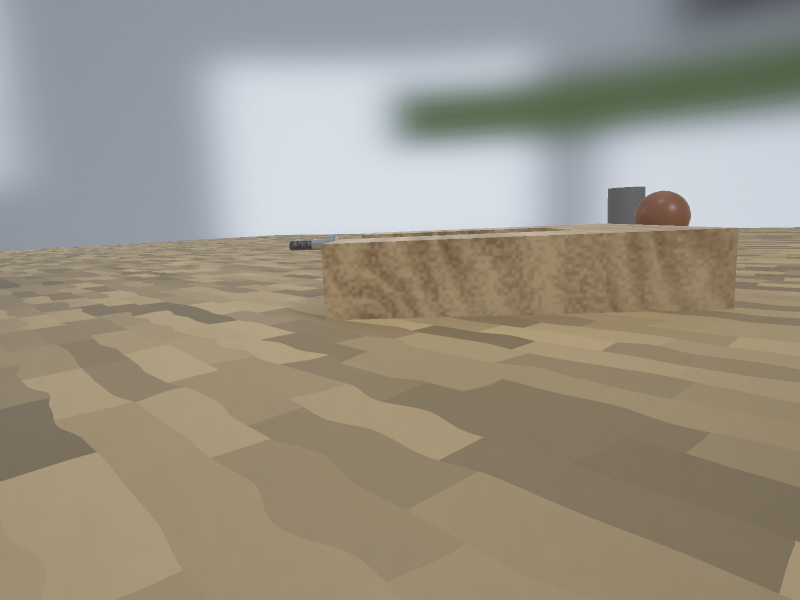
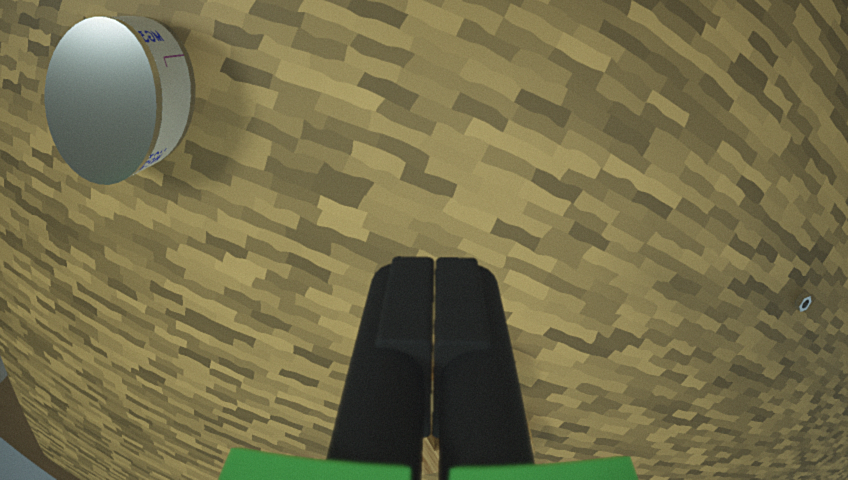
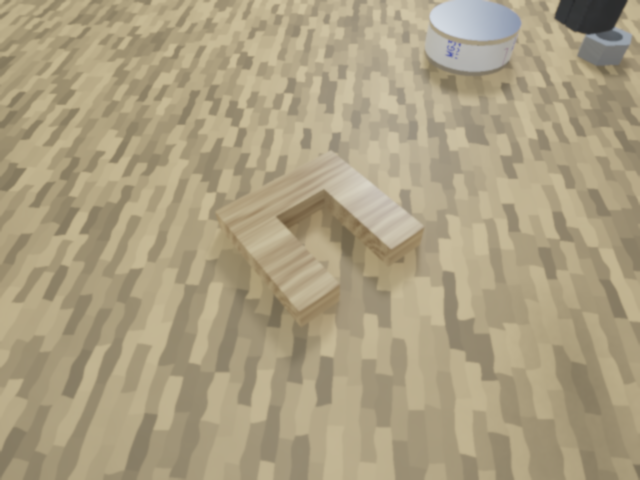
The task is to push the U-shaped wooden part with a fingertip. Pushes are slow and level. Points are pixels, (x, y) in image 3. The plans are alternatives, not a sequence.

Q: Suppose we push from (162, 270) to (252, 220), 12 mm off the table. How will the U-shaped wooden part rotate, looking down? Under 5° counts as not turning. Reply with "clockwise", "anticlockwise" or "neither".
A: clockwise

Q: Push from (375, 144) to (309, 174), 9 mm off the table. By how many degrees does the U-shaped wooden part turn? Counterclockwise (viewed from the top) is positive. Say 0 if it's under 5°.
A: 21
